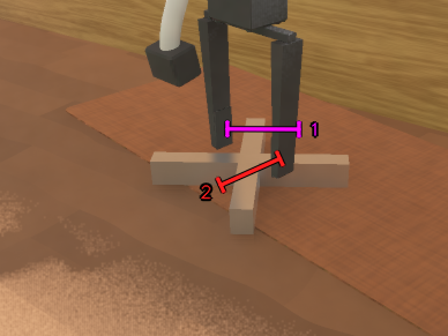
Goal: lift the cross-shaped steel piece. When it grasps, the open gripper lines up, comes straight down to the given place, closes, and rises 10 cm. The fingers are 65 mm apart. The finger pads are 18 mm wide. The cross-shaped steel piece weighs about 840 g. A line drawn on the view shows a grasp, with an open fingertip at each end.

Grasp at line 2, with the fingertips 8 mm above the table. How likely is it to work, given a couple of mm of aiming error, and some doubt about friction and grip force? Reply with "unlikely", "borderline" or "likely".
likely
